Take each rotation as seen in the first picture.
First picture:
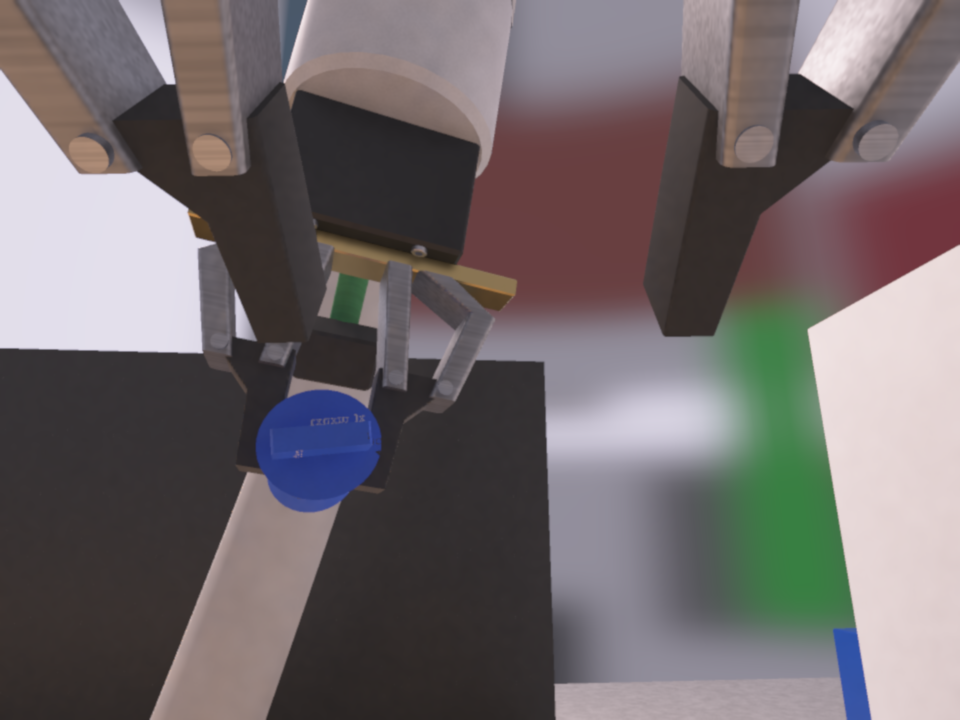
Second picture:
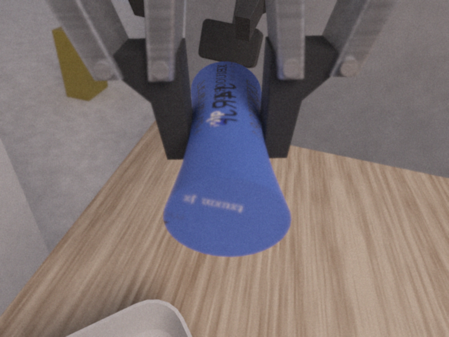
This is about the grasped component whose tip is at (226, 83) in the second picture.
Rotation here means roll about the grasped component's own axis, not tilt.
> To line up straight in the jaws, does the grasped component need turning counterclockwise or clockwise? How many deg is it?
Clockwise, 16°
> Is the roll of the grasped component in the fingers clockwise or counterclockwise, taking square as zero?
Counterclockwise
